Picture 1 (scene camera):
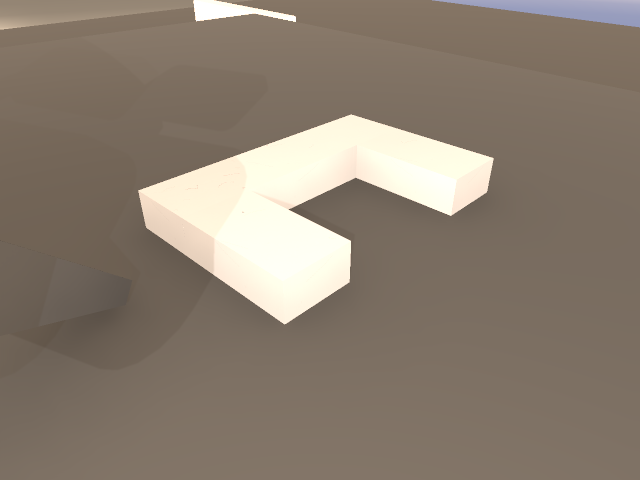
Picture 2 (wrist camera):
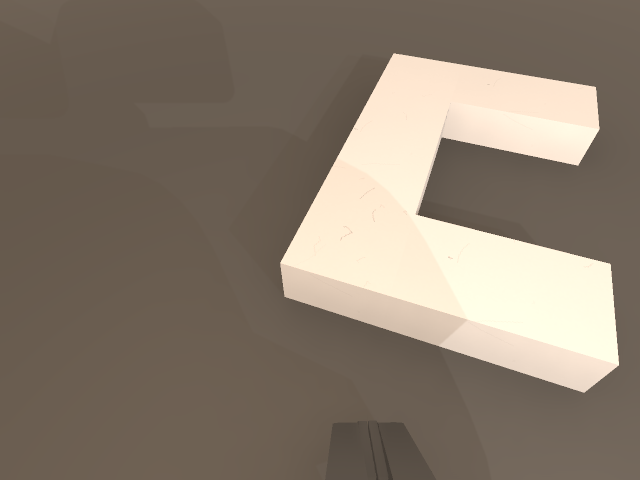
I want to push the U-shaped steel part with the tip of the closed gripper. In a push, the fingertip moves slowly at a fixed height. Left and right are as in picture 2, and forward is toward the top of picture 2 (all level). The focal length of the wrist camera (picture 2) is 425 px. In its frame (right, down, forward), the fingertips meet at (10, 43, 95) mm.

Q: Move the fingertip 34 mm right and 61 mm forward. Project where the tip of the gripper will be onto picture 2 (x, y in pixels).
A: (461, 228)

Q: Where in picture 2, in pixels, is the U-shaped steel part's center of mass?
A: (441, 171)

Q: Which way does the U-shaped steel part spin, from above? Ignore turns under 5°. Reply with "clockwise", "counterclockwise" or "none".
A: counterclockwise
